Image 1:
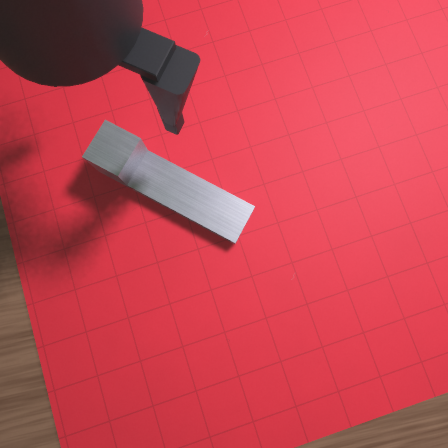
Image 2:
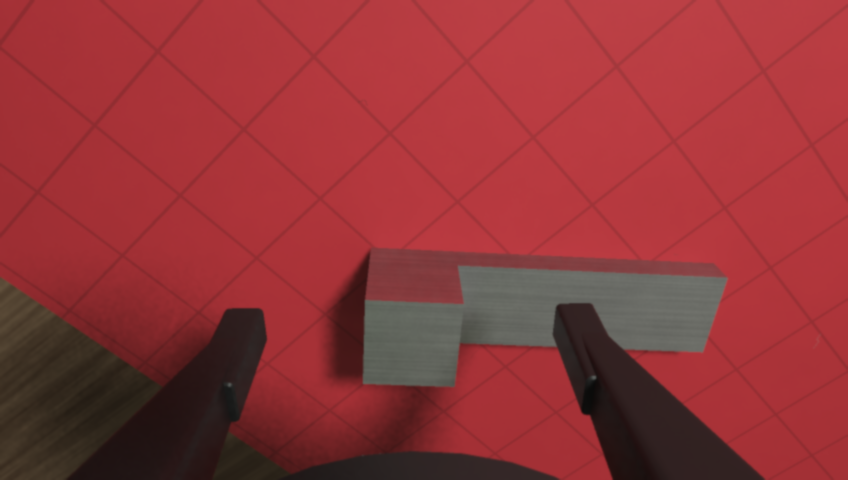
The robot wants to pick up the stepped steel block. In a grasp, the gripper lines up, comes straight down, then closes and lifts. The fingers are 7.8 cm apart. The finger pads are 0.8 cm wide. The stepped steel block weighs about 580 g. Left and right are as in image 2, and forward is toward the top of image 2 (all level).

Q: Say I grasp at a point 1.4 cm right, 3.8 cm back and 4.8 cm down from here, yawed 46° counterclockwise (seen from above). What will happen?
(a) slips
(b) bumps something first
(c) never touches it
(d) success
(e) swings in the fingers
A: a
